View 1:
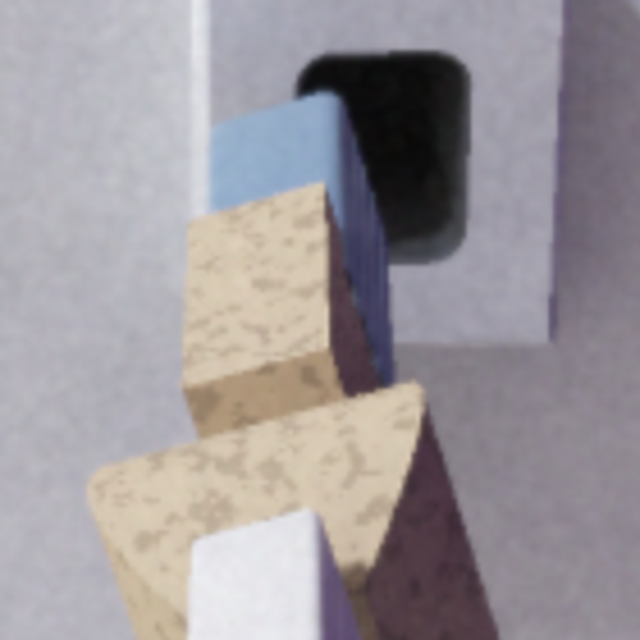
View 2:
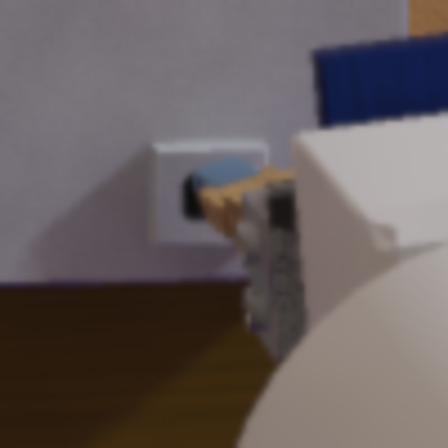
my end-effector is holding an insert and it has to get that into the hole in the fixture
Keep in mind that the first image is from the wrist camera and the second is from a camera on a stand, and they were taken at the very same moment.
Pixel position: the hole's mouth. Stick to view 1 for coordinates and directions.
(381, 159)

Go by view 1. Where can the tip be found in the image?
(298, 190)

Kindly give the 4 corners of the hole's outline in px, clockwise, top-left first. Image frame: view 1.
(302, 59), (466, 56), (459, 257), (299, 259)

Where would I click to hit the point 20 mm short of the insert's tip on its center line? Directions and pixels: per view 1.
(301, 396)

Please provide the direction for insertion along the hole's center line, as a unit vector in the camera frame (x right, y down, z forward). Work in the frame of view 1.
[-0.02, -0.46, 0.89]

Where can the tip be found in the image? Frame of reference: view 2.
(219, 179)

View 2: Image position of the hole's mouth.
(212, 197)

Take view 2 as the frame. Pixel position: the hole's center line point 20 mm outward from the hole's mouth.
(240, 227)

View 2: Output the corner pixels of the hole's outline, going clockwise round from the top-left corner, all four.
(184, 176), (241, 175), (240, 218), (183, 219)

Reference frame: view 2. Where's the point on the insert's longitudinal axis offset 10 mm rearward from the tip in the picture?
(233, 189)

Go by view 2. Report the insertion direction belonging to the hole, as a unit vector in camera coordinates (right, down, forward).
[-0.09, -0.25, 0.96]

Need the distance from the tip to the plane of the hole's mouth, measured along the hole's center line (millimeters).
3.7

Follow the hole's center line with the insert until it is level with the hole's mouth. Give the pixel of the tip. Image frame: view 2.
(214, 173)

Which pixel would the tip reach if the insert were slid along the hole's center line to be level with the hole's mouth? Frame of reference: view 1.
(292, 156)

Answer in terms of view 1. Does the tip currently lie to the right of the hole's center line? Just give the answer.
No

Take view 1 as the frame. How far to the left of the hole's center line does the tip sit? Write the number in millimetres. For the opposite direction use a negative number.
3.5

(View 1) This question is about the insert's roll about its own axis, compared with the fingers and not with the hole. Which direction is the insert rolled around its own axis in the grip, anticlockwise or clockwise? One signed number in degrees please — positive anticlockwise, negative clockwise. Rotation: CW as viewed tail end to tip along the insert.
10.9

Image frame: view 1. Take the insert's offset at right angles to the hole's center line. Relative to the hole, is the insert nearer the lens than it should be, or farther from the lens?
Nearer

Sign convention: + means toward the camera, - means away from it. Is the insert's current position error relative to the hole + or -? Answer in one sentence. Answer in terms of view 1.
The error is +.

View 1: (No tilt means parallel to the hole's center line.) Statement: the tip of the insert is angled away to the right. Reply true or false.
true

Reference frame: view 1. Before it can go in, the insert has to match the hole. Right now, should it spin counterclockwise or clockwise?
clockwise

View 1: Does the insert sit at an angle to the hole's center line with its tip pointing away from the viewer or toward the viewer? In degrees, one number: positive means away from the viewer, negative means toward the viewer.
0.8
